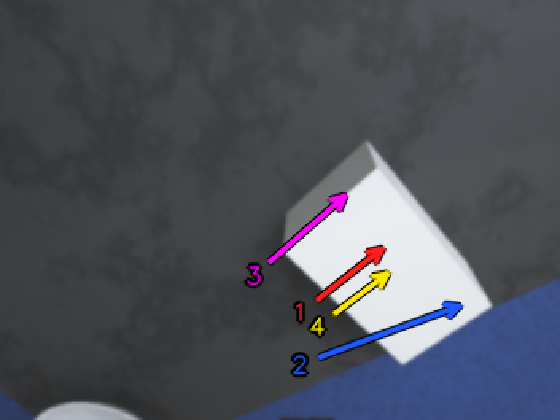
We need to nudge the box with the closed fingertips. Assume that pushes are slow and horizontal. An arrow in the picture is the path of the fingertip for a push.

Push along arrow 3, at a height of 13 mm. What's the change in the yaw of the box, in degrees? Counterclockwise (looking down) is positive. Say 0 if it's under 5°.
-40
